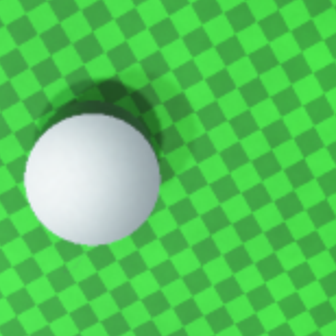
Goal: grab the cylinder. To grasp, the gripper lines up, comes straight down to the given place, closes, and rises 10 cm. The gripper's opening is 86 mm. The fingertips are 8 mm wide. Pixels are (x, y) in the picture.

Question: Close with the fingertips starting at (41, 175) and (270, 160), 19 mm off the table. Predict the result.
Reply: A finger hits the cylinder on the way in.
